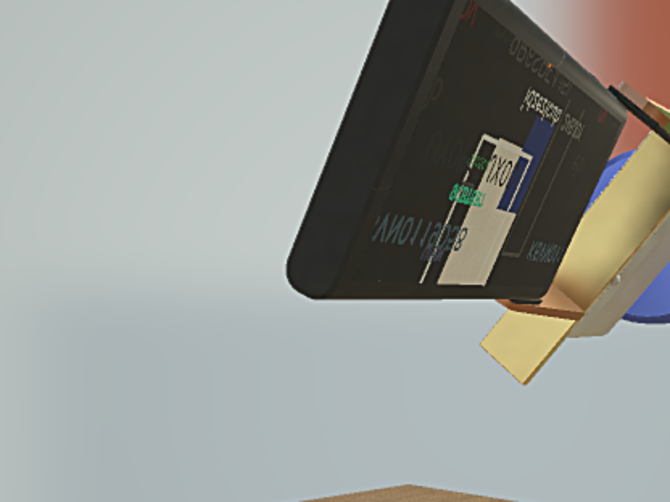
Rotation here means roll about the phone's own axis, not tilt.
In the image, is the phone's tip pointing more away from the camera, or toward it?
toward

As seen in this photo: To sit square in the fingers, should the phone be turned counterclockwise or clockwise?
clockwise

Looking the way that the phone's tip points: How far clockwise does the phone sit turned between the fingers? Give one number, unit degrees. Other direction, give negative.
15
